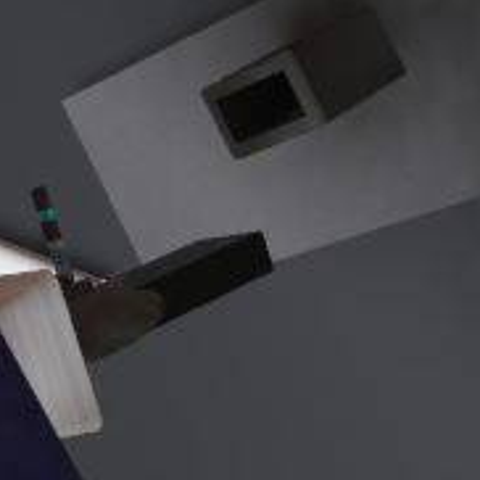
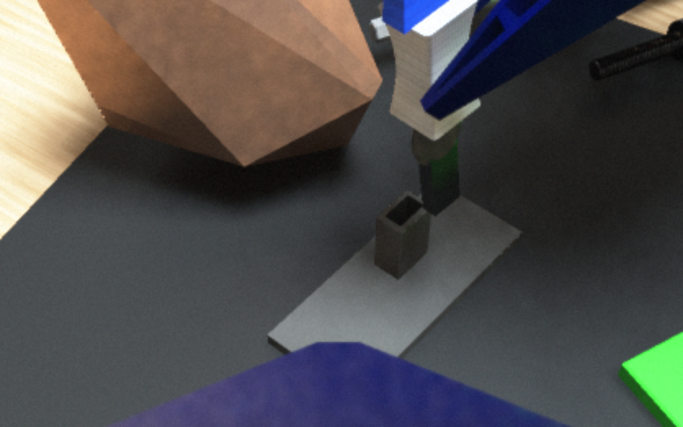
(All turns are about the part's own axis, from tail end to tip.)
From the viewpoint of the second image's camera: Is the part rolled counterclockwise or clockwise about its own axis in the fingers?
counterclockwise
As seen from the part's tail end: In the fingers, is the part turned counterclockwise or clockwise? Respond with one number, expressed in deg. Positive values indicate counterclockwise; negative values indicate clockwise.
28
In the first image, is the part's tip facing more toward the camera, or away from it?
away
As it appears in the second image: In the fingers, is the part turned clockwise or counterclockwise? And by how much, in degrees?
counterclockwise, 28°
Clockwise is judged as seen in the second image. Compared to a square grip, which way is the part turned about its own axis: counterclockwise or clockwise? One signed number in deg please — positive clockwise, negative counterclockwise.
-28
